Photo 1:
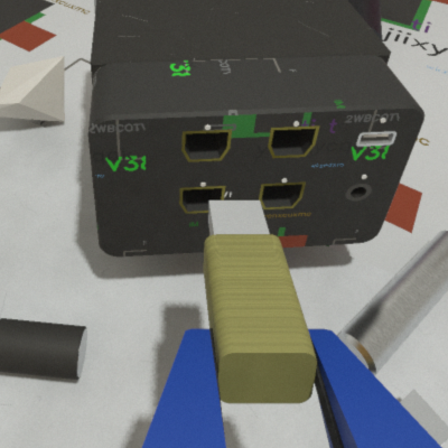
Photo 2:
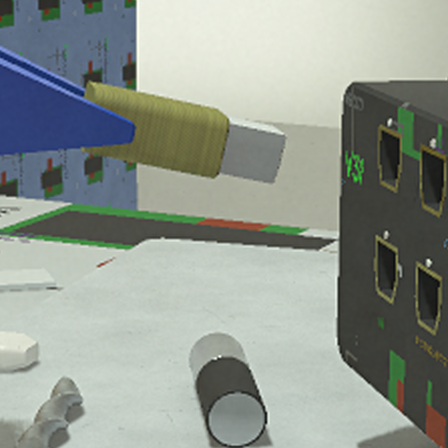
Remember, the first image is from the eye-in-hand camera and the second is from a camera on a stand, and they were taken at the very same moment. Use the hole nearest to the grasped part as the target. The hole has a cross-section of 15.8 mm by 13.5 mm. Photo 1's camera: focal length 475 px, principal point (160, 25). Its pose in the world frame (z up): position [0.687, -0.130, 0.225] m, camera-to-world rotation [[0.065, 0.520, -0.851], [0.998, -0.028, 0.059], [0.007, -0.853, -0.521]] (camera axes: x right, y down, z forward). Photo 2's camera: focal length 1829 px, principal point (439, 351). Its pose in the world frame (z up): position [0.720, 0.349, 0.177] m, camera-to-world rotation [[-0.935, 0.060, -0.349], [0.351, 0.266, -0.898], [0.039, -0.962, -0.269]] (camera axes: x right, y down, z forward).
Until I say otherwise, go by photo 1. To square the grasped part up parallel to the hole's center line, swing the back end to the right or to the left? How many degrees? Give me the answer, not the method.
Right, 1°
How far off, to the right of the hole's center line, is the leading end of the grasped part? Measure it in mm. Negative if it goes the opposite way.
4.0
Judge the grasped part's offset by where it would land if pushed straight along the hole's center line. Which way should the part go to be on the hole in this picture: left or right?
left
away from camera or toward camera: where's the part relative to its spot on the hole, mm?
toward camera, 1.4 mm
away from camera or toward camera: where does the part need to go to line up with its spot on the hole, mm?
away from camera, 1.4 mm
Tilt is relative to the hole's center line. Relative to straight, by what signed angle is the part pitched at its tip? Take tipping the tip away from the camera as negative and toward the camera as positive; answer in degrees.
-13°
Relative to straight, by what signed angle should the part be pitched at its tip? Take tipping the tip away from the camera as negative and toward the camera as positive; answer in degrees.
+13°
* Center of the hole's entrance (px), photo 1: (206, 146)
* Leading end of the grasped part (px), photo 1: (233, 217)
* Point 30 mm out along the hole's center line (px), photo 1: (219, 215)
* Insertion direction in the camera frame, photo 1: [-0.06, -0.52, 0.85]
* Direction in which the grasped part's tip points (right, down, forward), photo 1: [0.00, -0.33, 0.95]
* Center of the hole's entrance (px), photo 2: (389, 159)
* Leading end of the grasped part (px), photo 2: (274, 155)
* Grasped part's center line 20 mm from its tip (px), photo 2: (199, 139)
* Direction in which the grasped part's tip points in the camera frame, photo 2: [0.93, 0.17, 0.34]
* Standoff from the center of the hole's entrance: 32.4 mm
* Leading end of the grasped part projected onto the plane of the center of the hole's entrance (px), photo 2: (394, 153)
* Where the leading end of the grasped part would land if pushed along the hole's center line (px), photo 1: (216, 141)
